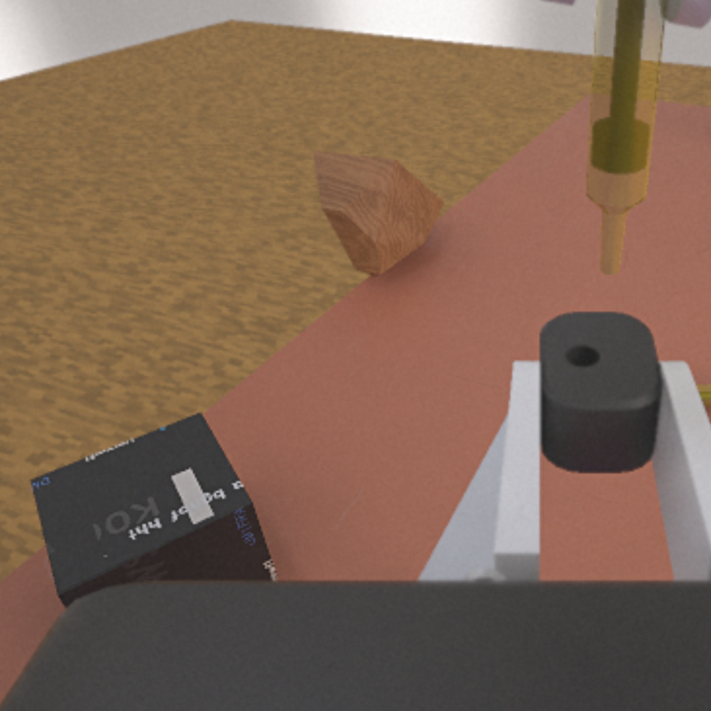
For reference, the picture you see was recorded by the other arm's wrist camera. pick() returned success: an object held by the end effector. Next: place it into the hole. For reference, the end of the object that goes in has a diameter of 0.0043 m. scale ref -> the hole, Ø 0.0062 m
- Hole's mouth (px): (582,356)
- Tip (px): (609,269)
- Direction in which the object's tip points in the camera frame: [-0.01, 0.80, 0.60]
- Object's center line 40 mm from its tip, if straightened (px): (624,37)
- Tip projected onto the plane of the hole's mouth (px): (606,321)
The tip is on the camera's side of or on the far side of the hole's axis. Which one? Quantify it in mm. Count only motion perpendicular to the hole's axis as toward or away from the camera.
Far side, 11.2 mm
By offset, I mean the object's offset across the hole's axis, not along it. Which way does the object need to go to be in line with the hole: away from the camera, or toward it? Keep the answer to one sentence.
It needs to go toward the camera.
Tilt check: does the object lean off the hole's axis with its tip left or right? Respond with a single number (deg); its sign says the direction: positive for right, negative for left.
-1
